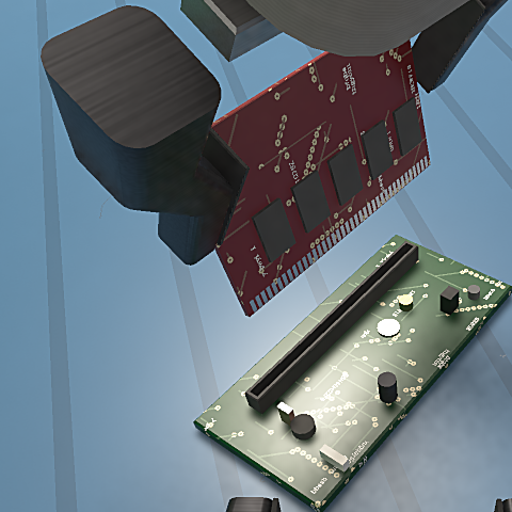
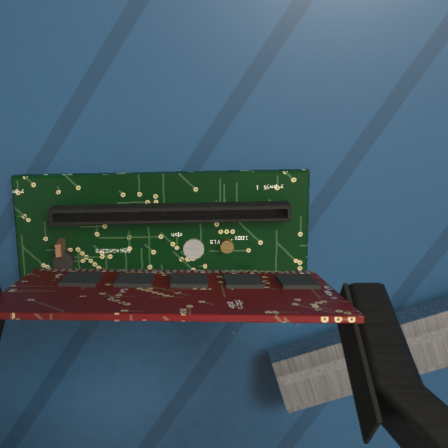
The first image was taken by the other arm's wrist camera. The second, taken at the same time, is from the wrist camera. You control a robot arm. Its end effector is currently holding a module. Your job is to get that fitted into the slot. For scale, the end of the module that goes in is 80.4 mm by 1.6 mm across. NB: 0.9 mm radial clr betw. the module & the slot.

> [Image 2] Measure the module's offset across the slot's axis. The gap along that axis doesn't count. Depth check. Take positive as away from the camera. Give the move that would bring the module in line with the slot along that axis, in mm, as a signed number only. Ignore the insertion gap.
-6.8

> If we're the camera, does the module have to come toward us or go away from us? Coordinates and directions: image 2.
toward us

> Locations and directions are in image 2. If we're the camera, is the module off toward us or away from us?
away from us

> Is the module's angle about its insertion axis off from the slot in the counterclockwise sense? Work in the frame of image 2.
No.

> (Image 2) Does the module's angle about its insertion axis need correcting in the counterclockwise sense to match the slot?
Yes.

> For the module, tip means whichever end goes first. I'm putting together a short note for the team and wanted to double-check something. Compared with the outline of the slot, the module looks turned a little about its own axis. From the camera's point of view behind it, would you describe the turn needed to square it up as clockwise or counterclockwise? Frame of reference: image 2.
Counterclockwise

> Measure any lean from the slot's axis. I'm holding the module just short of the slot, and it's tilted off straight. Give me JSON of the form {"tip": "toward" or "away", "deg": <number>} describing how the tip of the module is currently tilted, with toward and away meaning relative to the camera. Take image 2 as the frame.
{"tip": "away", "deg": 10}

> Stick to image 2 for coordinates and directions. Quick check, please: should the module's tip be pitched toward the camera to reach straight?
Yes

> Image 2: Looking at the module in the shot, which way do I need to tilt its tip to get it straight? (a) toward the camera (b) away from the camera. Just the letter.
a

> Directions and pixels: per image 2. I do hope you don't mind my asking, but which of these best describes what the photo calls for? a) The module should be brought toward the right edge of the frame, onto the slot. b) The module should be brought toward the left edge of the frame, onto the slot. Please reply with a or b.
b

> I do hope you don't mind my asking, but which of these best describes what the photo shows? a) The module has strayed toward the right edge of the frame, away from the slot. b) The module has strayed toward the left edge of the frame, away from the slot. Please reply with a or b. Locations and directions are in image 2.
a
